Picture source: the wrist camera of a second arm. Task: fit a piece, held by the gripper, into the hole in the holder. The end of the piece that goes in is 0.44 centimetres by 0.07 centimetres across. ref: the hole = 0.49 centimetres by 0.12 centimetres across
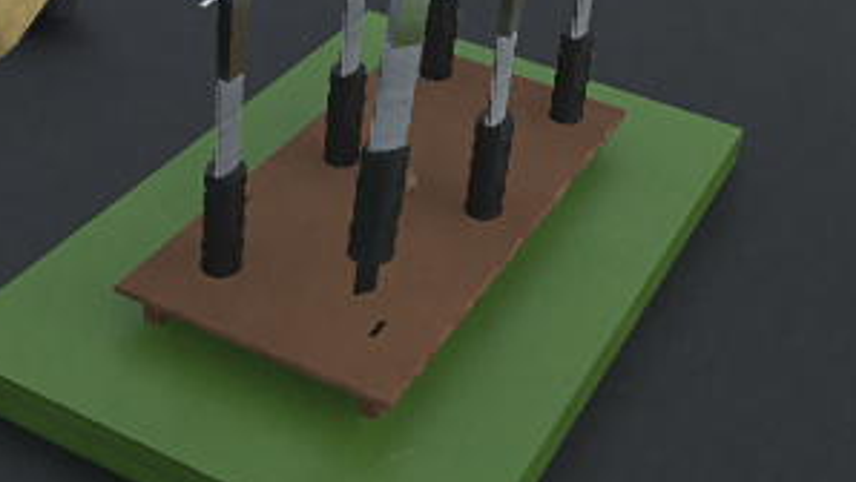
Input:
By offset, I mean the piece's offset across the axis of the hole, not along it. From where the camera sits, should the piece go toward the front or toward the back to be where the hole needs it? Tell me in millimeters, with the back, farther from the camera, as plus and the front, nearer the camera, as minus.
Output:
+1.8 mm
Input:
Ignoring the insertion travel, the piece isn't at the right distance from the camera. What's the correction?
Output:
Move it farther from the camera.
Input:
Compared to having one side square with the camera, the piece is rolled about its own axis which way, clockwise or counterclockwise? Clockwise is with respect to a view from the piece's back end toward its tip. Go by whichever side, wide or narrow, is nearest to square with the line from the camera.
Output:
Counterclockwise
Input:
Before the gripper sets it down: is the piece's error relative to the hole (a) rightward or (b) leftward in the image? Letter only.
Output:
b
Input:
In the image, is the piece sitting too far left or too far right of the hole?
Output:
Left
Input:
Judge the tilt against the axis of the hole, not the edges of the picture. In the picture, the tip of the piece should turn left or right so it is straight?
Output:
right
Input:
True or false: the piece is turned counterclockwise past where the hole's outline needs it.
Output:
False
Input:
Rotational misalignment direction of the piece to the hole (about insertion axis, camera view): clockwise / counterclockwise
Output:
clockwise
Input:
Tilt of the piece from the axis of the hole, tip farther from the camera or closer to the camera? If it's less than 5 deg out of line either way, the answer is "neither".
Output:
neither
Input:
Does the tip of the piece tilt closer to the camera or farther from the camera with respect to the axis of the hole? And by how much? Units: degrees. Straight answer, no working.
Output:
Closer, 1.1 deg
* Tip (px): (363, 292)
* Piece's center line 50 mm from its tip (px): (405, 27)
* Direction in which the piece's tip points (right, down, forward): [-0.13, 0.90, 0.42]
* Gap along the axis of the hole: 8.8 mm
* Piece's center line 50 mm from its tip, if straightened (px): (390, 28)
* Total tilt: 2.8 deg
